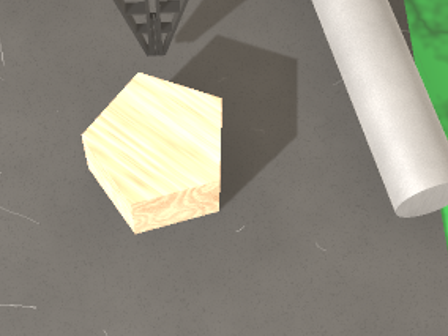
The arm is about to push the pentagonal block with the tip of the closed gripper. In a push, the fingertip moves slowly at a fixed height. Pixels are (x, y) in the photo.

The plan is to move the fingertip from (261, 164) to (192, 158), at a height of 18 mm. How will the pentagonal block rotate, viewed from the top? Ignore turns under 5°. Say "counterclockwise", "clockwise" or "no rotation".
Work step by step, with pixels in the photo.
In the photo, it goes mostly left.
The center of mass is at (159, 154).
The push's line passes through the center of mass.
Pushing left, through the center of mass, slides it with almost no turn.
Answer: no rotation
